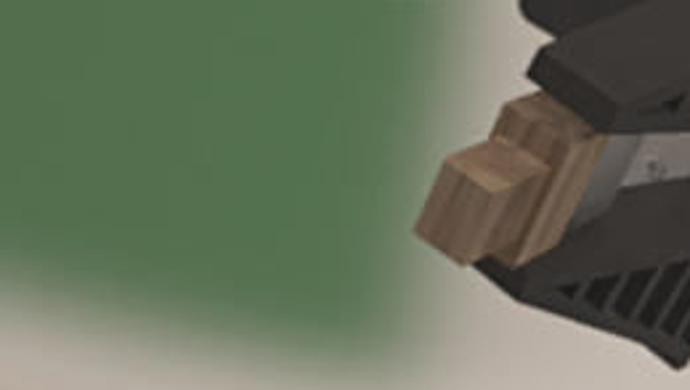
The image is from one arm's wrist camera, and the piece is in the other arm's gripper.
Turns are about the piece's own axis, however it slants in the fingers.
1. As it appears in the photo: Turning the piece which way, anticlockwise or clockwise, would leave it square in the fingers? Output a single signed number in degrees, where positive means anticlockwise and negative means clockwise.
0.0
